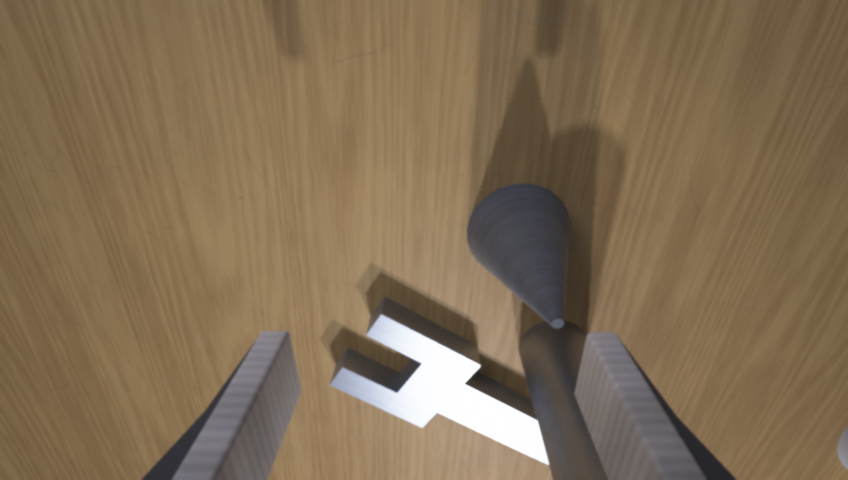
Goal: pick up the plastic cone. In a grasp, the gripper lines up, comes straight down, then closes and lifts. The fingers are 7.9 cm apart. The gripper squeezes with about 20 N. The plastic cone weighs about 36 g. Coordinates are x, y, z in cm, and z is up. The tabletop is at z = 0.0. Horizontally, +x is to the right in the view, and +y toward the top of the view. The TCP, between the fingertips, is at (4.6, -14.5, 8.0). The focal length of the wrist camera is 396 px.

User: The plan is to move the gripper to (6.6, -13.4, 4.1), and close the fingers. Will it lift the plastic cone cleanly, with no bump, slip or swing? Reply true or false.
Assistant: true

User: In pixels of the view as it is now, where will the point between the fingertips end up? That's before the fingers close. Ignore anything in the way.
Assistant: (491, 261)
